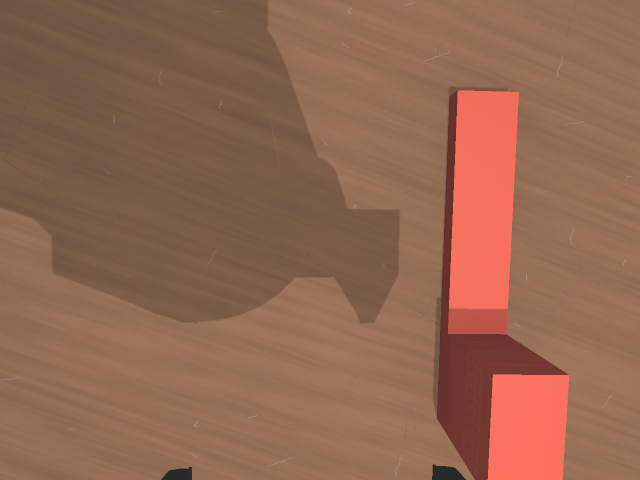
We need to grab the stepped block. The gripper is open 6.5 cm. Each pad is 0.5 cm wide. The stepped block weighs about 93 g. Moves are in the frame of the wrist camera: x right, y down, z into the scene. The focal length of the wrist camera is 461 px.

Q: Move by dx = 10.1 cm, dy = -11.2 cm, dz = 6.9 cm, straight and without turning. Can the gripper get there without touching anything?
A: Yes.

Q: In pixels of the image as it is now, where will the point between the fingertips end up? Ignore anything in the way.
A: (555, 124)

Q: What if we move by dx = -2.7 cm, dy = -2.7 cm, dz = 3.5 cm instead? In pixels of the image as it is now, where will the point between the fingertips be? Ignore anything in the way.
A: (236, 345)

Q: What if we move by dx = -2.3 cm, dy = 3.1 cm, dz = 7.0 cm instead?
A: (262, 464)
